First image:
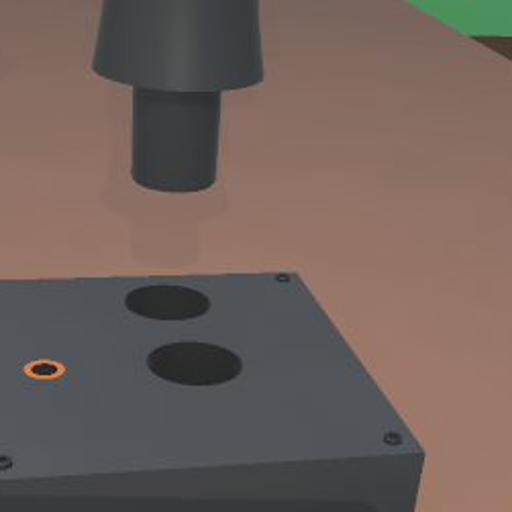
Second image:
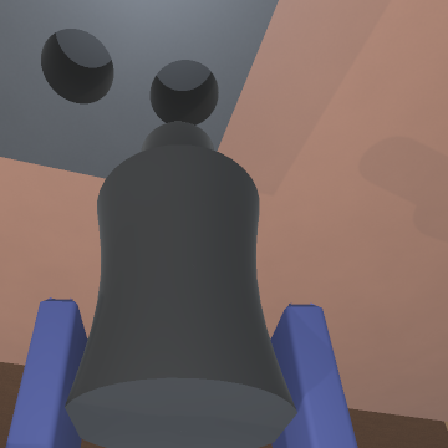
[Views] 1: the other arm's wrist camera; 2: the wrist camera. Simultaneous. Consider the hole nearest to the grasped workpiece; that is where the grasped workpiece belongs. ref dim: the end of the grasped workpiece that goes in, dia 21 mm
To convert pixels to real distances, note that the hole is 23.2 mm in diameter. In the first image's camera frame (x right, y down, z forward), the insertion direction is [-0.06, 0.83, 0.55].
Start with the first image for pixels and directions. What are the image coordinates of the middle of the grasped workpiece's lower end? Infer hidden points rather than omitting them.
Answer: (173, 179)
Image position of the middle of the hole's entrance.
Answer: (167, 302)
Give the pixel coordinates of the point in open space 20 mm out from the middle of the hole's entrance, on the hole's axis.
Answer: (170, 229)
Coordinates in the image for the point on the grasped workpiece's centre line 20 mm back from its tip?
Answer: (177, 95)
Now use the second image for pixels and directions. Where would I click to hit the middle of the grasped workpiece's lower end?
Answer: (177, 153)
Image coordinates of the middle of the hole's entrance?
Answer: (184, 96)
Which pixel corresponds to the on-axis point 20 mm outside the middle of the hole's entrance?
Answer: (184, 129)
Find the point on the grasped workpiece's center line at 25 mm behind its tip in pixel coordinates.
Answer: (177, 213)
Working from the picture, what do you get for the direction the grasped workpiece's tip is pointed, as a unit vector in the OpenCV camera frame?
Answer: [0.02, -0.81, 0.58]
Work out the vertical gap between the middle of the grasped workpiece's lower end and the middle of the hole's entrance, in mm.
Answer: 34
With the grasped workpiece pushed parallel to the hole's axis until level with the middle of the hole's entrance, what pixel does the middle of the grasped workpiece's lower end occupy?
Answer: (177, 93)
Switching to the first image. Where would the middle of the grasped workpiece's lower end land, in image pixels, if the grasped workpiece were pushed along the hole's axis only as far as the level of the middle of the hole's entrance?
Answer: (168, 306)
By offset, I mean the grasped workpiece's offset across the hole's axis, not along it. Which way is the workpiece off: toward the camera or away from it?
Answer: Toward the camera, 3 mm.
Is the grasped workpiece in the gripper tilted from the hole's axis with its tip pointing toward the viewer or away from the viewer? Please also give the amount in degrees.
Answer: 0 degrees
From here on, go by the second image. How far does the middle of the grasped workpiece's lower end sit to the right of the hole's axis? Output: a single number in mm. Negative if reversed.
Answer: -2
